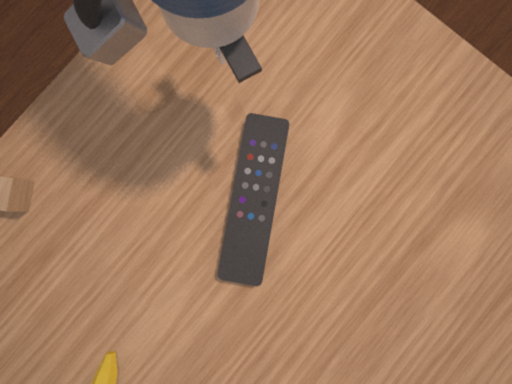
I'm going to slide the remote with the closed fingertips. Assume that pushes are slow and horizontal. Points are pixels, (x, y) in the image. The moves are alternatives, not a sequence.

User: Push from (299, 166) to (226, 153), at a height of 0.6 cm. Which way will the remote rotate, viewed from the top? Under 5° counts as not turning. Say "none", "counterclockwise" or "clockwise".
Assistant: counterclockwise

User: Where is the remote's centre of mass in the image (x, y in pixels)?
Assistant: (254, 198)

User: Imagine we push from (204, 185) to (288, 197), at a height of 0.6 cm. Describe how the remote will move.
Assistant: It slides, and turns clockwise by about 20° (seen from above).

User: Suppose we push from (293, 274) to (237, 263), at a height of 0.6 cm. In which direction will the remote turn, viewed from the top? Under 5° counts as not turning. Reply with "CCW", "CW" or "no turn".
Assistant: CW

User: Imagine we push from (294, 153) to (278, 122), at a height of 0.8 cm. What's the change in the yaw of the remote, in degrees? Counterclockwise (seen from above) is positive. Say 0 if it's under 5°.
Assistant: 8
